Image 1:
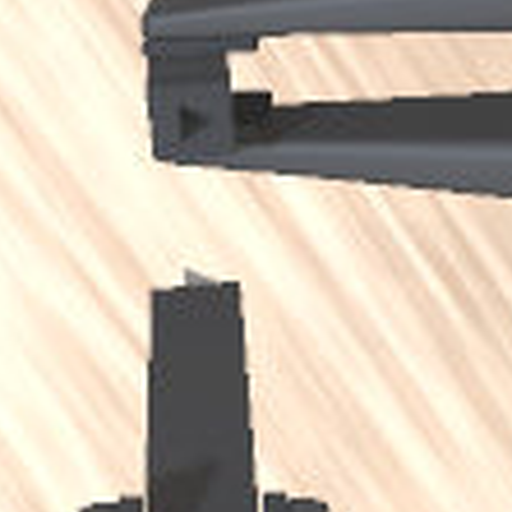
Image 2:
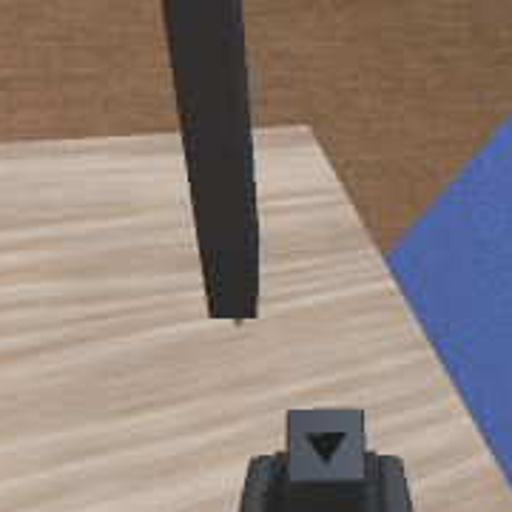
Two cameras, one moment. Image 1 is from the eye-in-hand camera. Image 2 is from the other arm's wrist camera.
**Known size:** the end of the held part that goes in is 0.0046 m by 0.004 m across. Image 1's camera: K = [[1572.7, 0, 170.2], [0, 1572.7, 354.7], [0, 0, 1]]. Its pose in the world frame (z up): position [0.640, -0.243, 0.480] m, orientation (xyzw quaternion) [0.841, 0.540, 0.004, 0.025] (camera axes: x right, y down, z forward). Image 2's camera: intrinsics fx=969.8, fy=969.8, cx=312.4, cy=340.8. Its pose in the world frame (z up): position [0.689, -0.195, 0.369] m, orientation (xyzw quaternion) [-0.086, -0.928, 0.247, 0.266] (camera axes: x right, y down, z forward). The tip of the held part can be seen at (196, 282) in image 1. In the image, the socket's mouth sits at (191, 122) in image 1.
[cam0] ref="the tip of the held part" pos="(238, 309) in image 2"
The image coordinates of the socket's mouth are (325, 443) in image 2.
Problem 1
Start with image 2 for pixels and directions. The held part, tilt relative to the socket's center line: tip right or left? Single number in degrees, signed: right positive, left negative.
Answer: 0

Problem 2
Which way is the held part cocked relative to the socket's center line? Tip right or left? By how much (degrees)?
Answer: 0°

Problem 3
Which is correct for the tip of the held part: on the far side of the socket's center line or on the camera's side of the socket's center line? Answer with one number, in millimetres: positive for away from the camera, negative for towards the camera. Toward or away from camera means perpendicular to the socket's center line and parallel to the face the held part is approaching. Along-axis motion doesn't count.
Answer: 1.1

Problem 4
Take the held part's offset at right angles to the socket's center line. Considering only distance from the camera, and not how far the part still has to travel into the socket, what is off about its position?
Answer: It is too far from the camera
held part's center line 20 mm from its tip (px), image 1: (199, 366)
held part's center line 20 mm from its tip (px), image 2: (223, 174)
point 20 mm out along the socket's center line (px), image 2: (325, 355)
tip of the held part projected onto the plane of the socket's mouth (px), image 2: (254, 441)
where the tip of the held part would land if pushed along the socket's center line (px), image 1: (194, 187)
